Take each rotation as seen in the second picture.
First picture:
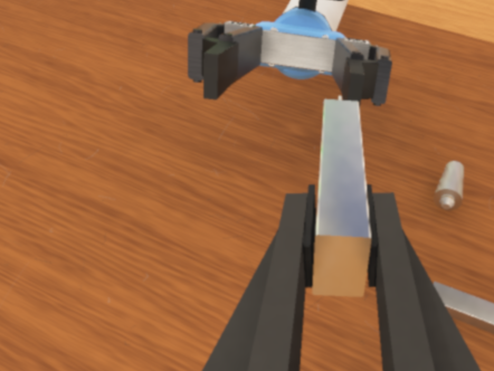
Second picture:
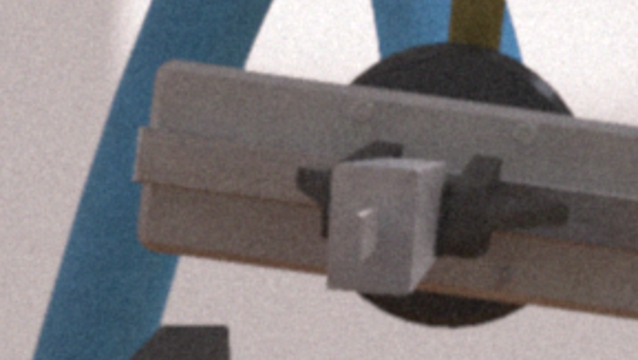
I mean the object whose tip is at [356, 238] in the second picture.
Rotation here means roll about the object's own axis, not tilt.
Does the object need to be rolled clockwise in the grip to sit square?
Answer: Yes
